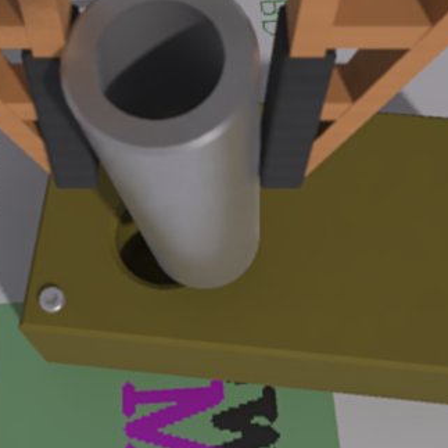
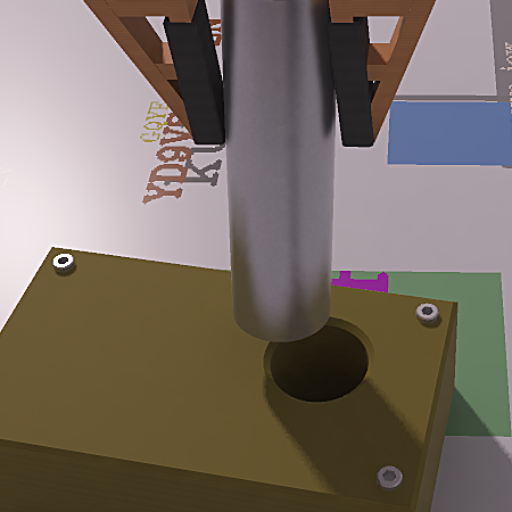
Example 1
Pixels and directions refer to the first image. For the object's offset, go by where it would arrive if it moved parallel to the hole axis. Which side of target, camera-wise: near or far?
Near.
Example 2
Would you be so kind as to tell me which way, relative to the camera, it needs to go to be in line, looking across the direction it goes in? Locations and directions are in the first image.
Away from the camera
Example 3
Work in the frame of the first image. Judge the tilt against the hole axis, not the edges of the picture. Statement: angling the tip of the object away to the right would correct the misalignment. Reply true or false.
false
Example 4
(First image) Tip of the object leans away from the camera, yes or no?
Yes
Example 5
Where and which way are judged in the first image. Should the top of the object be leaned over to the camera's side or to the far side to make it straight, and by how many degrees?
To the far side, 7 degrees.
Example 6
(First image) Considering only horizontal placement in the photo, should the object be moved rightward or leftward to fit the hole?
It should be moved leftward.
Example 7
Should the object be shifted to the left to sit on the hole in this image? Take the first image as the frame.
Yes
